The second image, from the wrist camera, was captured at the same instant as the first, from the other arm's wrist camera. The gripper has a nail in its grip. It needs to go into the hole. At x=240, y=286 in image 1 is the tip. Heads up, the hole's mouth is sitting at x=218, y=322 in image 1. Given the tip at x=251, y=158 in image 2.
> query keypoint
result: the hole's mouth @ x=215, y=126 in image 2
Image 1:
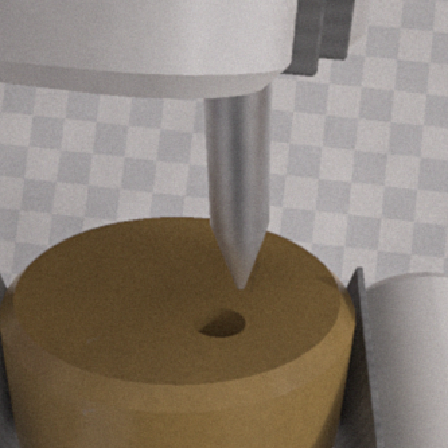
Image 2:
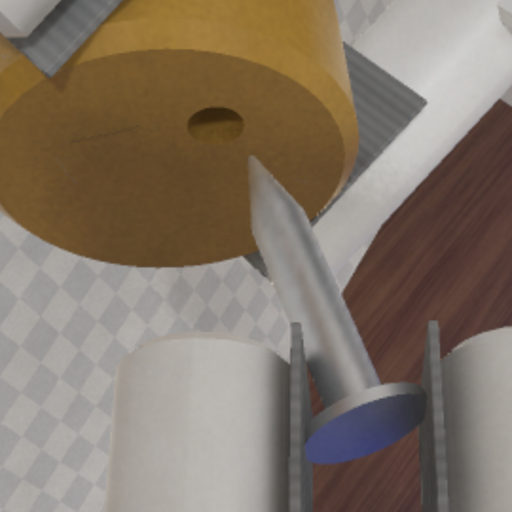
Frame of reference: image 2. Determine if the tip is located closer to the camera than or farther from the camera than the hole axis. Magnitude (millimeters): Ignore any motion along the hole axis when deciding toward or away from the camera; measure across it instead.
closer, 2.9 mm

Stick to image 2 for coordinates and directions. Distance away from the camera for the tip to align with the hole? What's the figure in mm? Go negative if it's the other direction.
+2.9
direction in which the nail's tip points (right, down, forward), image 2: [-0.37, -0.85, 0.37]

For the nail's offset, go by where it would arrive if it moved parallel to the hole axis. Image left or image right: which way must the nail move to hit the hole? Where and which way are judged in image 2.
Image left

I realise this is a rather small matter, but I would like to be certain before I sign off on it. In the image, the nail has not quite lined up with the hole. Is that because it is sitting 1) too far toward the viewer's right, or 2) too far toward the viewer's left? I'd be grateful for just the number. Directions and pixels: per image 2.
1
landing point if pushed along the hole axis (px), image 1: x=237, y=344
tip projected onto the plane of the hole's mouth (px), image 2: x=243, y=102
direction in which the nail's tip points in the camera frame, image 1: [0.07, 0.70, 0.71]

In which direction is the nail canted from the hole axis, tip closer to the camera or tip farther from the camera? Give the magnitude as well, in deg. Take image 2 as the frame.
farther, 1 degree

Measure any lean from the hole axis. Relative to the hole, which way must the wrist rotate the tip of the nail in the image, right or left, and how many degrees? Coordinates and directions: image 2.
Right, 13 degrees

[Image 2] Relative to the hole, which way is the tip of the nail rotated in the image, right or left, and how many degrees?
Left, 13 degrees

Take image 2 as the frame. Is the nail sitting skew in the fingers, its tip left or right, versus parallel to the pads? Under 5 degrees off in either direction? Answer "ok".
left
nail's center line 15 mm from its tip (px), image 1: x=238, y=134
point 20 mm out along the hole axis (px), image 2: x=238, y=317
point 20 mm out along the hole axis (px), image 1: x=227, y=116
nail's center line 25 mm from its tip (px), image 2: x=356, y=404

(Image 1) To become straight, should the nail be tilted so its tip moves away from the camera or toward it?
It should be tilted so its tip moves toward the camera.

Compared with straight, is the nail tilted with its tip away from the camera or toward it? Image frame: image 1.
It's tilted with its tip away from the camera.
